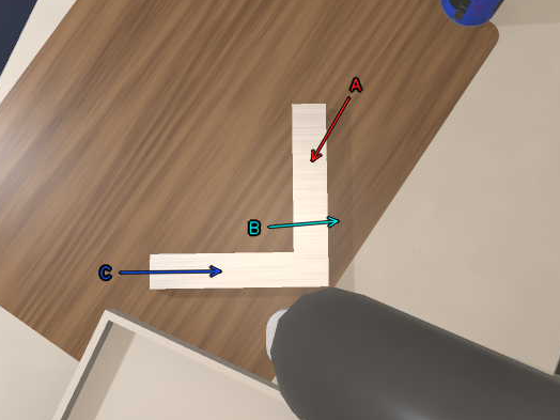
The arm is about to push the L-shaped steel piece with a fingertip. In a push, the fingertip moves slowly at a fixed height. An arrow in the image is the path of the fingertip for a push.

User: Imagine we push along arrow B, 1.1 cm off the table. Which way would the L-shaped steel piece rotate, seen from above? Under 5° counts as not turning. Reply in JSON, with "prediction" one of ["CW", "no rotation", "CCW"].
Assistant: {"prediction": "no rotation"}
